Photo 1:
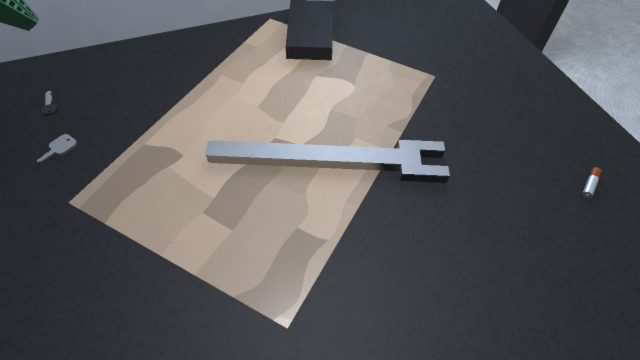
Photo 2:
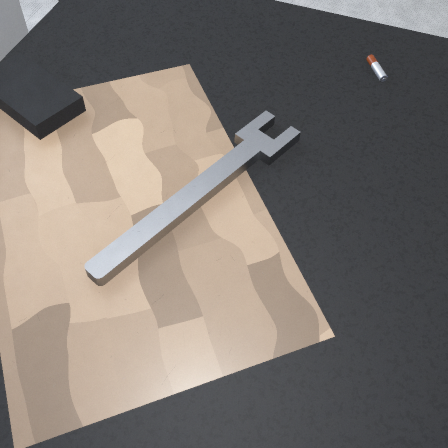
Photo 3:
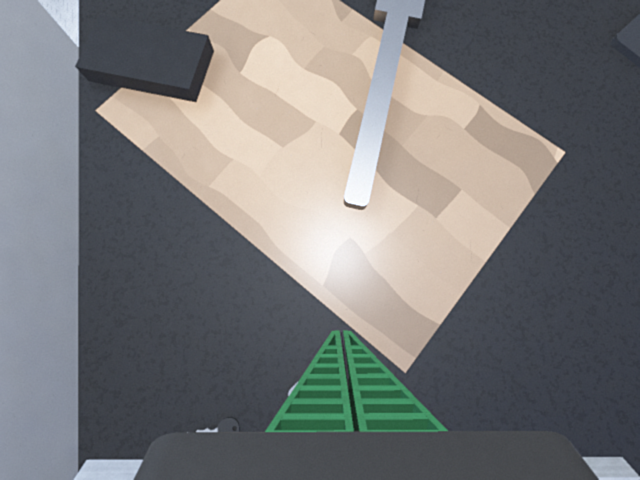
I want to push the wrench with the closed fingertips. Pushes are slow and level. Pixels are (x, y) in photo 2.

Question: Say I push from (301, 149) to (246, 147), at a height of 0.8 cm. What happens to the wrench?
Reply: It slides, and turns counterclockwise by about 15° (seen from above).
